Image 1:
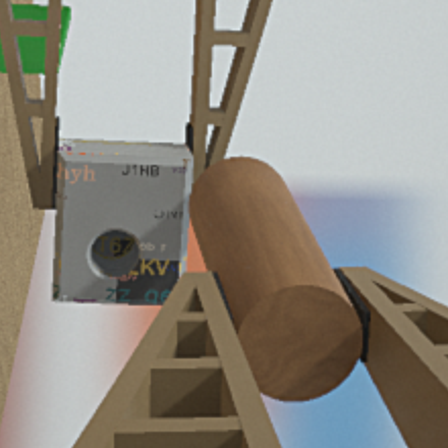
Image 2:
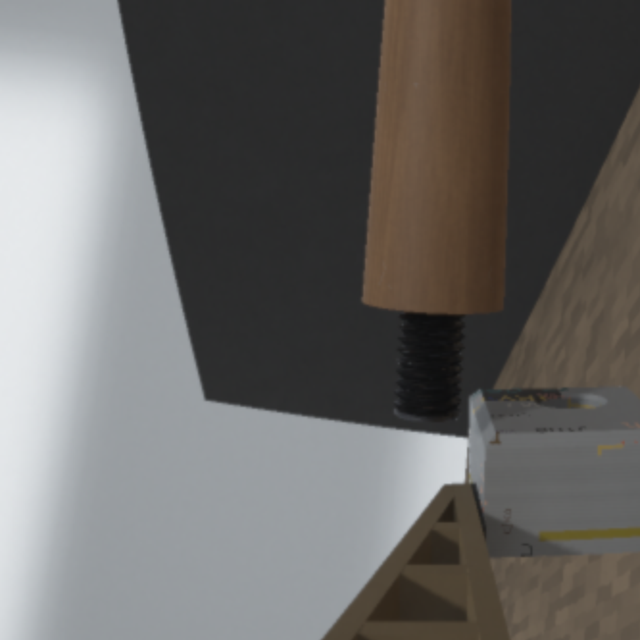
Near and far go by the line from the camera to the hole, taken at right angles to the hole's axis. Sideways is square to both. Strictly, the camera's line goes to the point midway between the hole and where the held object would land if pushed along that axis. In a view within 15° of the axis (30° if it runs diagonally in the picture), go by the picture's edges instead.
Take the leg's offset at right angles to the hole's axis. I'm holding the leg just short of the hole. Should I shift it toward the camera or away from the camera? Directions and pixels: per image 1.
I should shift it away from the camera.

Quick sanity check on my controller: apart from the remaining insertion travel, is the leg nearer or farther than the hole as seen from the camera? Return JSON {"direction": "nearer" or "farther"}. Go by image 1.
{"direction": "nearer"}

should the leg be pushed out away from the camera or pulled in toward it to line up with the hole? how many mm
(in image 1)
pushed out away from the camera, 5 mm

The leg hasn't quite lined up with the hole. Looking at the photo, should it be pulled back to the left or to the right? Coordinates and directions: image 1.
It should be pulled back to the left.

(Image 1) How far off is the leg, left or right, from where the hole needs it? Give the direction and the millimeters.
29 mm right

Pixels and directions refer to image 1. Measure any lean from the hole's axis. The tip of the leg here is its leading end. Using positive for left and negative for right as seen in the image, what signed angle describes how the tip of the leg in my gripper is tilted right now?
-3°

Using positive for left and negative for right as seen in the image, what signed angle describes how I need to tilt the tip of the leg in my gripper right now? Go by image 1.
3°
